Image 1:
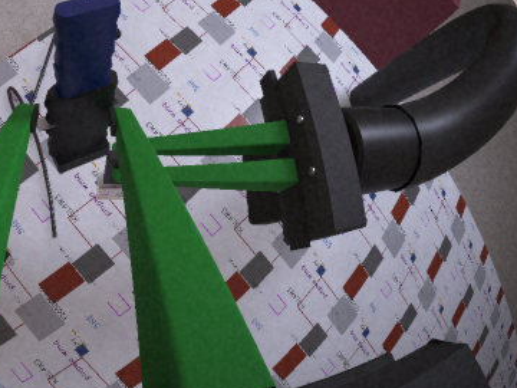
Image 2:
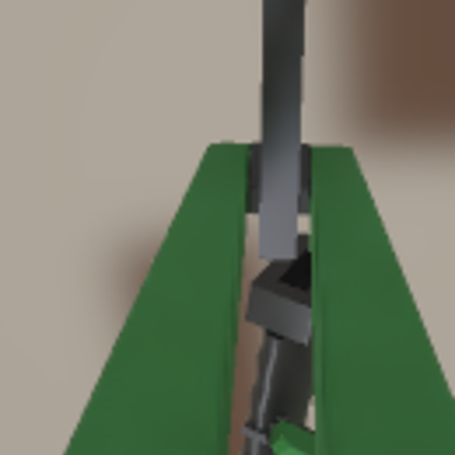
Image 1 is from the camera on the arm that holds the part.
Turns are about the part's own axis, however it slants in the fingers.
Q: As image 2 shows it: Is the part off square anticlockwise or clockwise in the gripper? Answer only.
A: Clockwise

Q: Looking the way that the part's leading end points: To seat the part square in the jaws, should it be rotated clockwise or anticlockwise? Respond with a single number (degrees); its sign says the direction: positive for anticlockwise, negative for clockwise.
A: -26

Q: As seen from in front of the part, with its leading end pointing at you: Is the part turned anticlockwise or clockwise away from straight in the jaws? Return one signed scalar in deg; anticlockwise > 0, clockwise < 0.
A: -26

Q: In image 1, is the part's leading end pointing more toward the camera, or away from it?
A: Away

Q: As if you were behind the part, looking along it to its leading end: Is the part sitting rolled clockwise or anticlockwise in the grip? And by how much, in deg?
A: 26° anticlockwise
